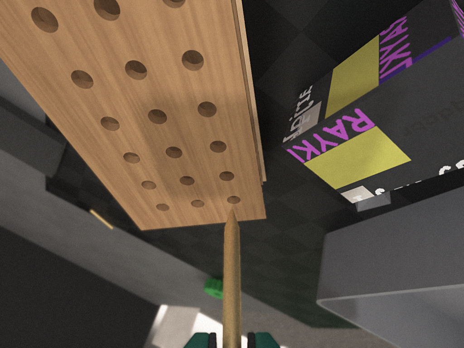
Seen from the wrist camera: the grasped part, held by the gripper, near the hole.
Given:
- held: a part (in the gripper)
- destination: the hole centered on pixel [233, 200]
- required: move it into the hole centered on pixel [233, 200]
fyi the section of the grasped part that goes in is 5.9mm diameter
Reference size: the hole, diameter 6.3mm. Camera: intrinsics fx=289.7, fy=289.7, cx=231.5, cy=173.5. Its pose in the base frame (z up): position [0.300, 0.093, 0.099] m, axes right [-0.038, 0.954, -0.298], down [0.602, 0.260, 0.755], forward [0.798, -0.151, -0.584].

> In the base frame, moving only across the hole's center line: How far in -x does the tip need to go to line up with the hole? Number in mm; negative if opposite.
-9.4
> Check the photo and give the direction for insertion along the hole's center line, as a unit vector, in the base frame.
[0.07, -0.30, -0.95]
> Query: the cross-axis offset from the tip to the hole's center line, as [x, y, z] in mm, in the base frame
[9.4, 1.3, 0.3]
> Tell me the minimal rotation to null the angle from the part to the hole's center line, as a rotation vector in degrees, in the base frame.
[0, 0, 0]
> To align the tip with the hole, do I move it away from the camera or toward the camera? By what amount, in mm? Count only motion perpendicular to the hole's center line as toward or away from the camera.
away, 9.5 mm
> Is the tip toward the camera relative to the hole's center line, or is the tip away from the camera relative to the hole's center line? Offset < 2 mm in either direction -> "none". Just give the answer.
toward
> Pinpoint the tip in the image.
(231, 209)
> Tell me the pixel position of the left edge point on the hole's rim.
(226, 200)
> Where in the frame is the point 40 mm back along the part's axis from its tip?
(231, 313)
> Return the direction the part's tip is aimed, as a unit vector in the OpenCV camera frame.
[0.00, -0.76, 0.65]
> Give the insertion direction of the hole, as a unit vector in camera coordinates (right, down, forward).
[0.00, -0.76, 0.65]
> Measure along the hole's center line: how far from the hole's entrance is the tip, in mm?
11.5 mm
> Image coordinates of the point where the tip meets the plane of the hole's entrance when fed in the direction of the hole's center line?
(231, 187)
